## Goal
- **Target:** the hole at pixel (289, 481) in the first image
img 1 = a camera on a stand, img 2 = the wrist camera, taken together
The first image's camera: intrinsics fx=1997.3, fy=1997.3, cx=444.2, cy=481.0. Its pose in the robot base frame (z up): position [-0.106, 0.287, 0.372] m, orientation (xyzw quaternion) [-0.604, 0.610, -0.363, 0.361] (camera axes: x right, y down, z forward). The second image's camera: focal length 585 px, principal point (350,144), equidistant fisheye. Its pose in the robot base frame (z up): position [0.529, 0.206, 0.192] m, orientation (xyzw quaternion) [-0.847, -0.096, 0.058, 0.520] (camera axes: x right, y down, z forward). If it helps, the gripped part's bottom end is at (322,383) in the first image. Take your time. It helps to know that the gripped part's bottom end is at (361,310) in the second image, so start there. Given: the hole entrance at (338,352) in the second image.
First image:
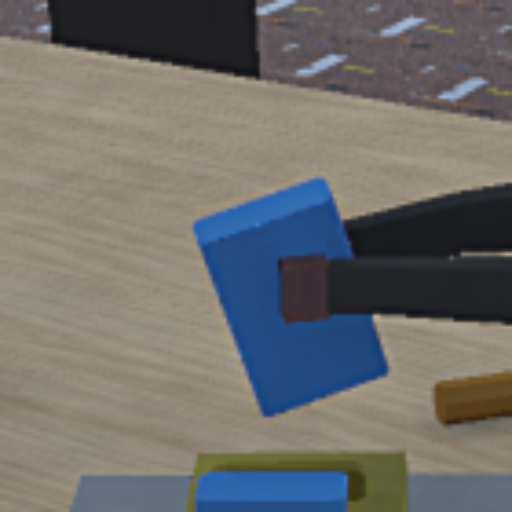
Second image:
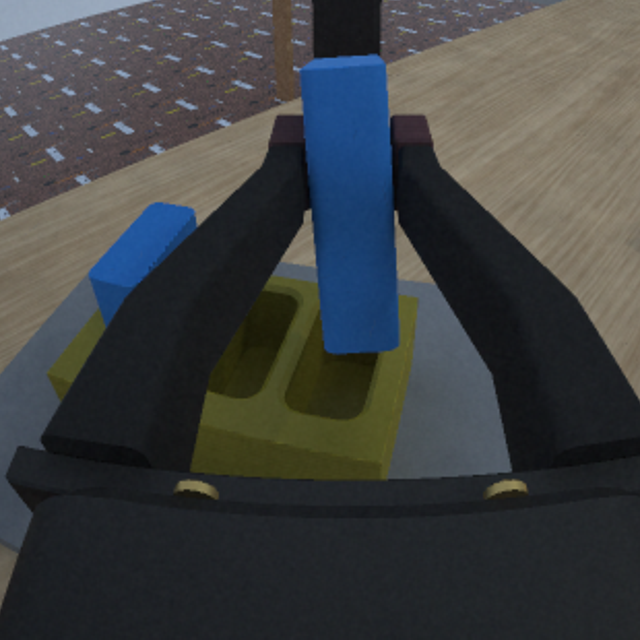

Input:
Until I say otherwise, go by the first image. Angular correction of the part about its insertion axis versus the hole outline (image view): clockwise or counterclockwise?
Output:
clockwise
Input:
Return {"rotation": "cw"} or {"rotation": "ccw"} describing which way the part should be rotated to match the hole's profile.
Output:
{"rotation": "cw"}
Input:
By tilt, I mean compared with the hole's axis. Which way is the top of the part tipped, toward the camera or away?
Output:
toward
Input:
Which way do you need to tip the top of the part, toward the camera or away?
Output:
away
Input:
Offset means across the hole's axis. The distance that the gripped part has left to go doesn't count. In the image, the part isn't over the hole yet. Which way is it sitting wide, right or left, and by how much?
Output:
Right, 12.7 mm
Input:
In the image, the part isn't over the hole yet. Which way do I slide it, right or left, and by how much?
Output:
Left, 12.7 mm
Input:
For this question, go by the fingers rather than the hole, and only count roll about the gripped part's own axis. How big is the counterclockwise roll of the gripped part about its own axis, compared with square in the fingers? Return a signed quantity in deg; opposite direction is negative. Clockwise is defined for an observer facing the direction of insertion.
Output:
-0.5
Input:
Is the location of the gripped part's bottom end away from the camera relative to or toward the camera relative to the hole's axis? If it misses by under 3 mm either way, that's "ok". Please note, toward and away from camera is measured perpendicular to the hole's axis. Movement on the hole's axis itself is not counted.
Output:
away
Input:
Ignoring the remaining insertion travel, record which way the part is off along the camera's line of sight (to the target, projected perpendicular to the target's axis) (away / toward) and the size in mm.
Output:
Away, 8.9 mm
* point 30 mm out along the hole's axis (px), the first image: (285,402)
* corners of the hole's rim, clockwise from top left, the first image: (216,464), (366,463), (364,499), (209,499)
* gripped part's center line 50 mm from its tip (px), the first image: (278,258)
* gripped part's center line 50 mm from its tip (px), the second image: (349,133)
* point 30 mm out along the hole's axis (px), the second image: (337,284)
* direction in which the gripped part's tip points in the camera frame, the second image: [0.07, 0.98, 0.19]
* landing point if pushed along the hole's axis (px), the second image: (360,384)
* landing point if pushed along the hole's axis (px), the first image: (325,468)
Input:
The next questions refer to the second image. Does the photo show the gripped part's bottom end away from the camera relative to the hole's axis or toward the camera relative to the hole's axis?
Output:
toward
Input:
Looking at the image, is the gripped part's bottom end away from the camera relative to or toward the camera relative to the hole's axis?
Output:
toward
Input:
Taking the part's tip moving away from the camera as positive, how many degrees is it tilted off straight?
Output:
-15.7°
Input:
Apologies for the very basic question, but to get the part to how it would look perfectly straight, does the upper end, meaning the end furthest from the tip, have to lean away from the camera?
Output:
No
